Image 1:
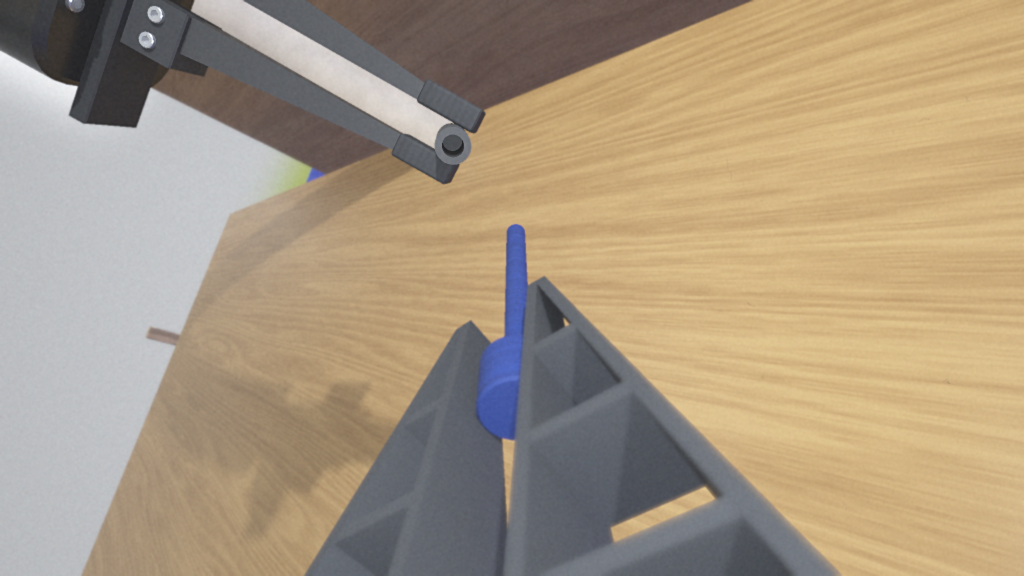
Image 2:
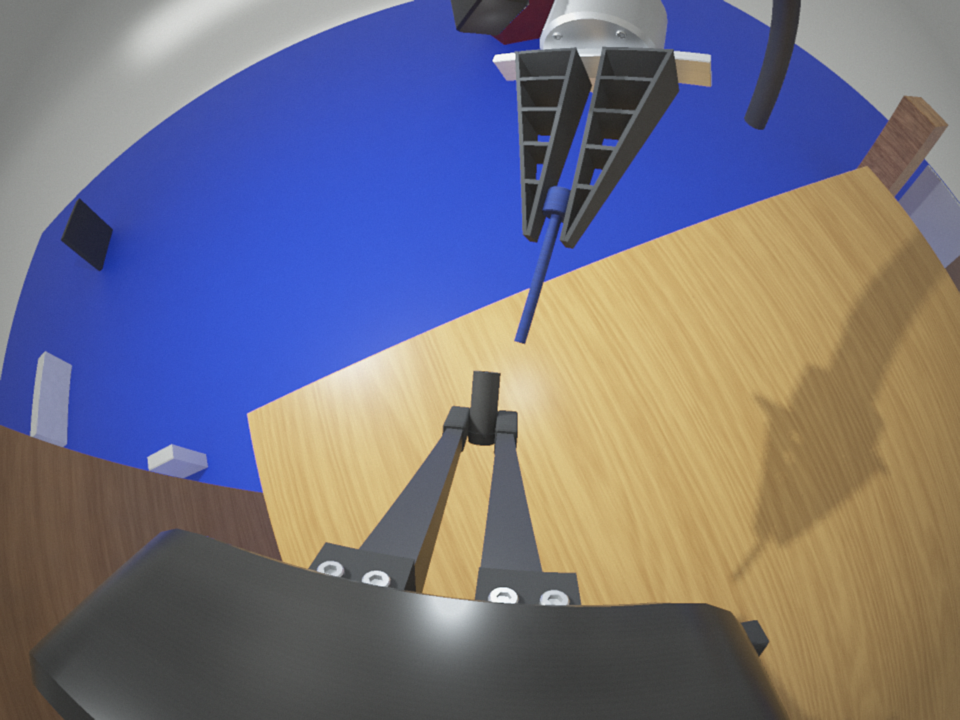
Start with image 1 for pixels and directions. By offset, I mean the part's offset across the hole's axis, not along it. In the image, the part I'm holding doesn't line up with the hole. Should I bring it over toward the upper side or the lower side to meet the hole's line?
upper
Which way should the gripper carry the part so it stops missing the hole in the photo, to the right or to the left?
It should carry it to the left.
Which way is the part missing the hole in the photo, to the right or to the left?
It's missing it to the right.
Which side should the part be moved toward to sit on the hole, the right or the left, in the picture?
left
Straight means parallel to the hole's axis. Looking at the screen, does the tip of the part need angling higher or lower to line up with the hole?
Lower
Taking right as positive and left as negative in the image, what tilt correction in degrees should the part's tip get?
-6°
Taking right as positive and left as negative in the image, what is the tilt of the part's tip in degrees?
6°
